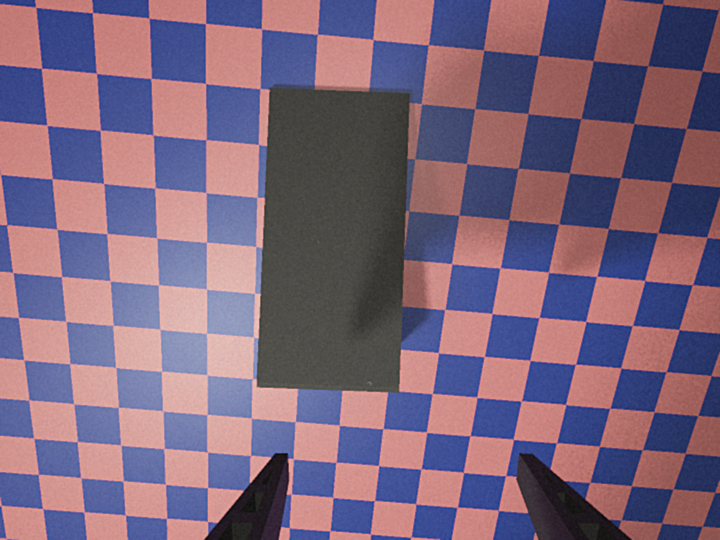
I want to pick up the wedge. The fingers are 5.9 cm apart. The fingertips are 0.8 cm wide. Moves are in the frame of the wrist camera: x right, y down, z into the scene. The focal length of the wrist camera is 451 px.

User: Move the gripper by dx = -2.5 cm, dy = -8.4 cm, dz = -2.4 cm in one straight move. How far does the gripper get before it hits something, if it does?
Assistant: All the way

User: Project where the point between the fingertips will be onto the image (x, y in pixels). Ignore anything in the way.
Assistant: (293, 108)

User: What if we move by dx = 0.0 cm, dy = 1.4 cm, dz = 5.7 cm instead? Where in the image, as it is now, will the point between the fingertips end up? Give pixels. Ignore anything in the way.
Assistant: (388, 437)

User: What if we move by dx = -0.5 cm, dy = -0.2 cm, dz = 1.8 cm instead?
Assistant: (381, 433)
